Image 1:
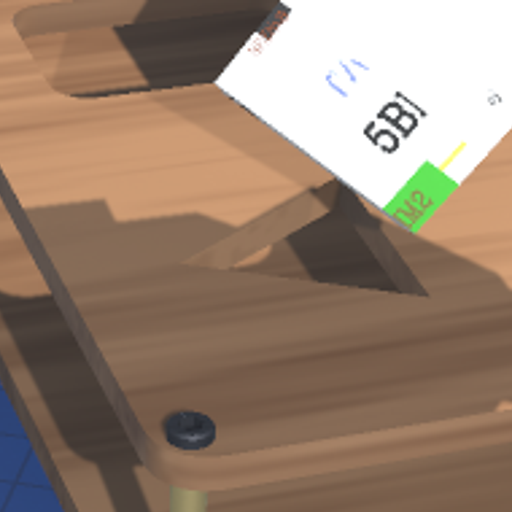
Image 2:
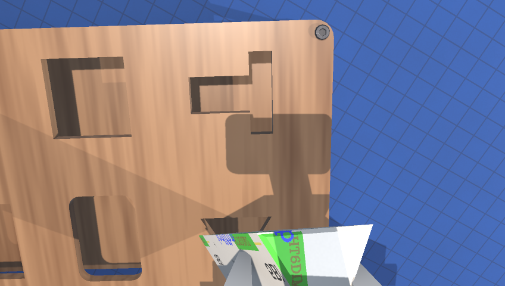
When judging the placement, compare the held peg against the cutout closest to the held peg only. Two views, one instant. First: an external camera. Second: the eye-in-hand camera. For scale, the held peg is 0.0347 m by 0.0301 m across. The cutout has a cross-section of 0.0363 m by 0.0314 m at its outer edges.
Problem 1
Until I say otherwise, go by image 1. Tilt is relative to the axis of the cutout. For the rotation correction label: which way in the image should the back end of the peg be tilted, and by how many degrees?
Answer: Left, 31.9°
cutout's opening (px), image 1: [317, 243]
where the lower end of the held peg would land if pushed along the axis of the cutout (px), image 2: [236, 235]
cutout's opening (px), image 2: [236, 236]
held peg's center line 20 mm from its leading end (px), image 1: [410, 30]
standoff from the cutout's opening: 18.2 mm
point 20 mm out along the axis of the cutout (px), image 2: [235, 257]
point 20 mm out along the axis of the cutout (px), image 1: [325, 118]
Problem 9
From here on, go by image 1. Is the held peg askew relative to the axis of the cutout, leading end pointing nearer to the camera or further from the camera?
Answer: further
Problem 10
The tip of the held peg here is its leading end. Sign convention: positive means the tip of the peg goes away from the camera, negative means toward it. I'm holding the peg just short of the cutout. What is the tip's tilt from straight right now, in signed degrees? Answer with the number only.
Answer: 7.3
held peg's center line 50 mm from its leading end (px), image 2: [272, 260]
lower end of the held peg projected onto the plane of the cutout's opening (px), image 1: [318, 243]
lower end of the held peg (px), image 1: [325, 130]
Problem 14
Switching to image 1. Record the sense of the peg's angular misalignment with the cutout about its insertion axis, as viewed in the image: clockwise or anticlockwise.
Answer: clockwise
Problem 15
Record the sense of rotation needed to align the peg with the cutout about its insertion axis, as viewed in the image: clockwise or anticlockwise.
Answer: anticlockwise
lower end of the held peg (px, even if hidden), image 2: [235, 254]
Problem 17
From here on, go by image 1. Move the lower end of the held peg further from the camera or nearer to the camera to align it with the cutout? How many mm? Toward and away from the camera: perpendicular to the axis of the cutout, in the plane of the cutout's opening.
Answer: nearer, 0.1 mm
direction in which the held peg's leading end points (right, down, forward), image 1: [-0.55, 0.54, 0.64]
